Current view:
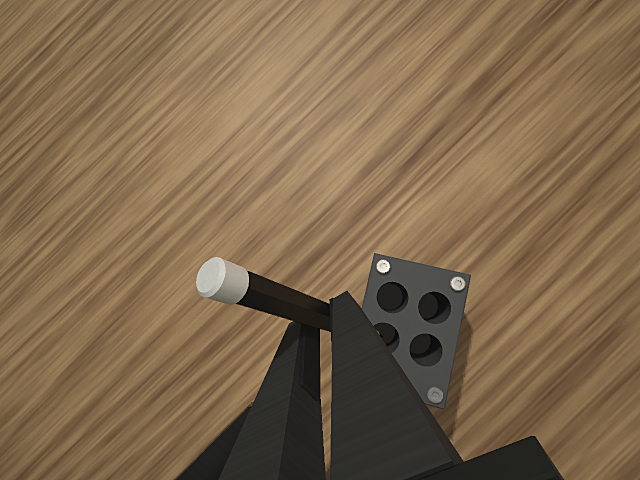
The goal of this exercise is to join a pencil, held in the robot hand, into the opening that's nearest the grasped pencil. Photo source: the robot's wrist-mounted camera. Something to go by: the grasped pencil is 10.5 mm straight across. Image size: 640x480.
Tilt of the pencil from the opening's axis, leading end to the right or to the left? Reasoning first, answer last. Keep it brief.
Leading end at (382, 336)
50 mm back along its center line: (321, 315)
If it were straight, that would be at (386, 355)
The difference has a component of 65.2 px to the left
At about 2.97 px/mm, that's 65.2 / 2.97 = 22.0 mm
Its back end leans asin(22.0 / 50) = 26° that way, so its leading end points to the right
Answer: right
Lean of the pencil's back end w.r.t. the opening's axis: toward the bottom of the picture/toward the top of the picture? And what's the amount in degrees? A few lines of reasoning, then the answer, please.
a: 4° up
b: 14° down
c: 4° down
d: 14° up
Leading end at (382, 336)
50 mm back along its center line: (321, 315)
If it were straight, that would be at (386, 355)
The difference has a component of 36.4 px toward the top of the picture
At about 3.04 px/mm, that's 36.4 / 3.04 = 12.0 mm
Its back end leans asin(12.0 / 50) = 14° that way, so its leading end points toward the bottom of the picture
Answer: d
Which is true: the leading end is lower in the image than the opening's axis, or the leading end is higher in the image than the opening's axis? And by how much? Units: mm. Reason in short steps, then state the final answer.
Leading end at (382, 336), opening at (383, 338)
Gap along the axis ≈ 0.4 mm
Pushed straight in, it lands at (382, 336)
Its miss has a component of 2.0 px toward the top of the picture
Scale that way ≈ 2.24 px/mm
Offset = 2.0 / 2.24 = 0.9 mm
Answer: higher, 0.9 mm
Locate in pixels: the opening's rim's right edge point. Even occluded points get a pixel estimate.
(399, 338)
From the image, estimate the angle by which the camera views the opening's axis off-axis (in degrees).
7°
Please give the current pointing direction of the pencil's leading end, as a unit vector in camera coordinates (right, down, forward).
[0.56, 0.35, 0.75]
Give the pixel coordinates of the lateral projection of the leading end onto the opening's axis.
(383, 338)
